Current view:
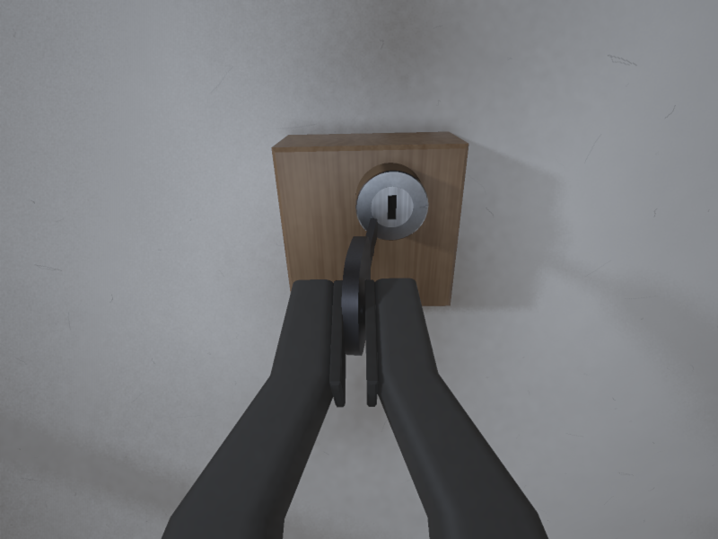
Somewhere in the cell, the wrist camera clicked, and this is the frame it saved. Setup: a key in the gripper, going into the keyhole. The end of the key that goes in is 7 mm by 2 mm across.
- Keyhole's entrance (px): (392, 207)
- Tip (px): (374, 225)
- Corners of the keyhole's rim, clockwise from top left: (387, 195), (396, 195), (396, 219), (387, 219)
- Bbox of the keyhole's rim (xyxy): [387, 195, 396, 219]
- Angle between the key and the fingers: 26 degrees
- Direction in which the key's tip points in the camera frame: [0.12, -0.48, 0.87]
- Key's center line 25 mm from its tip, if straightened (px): (377, 261)
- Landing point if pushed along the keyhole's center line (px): (374, 224)
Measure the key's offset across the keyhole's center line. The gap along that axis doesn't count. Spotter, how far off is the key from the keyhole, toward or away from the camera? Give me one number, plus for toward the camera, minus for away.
-4 mm
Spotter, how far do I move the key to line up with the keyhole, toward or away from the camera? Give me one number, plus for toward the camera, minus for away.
+4 mm
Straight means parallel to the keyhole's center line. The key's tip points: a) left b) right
b
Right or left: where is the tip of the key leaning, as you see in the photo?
right
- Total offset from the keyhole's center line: 8 mm
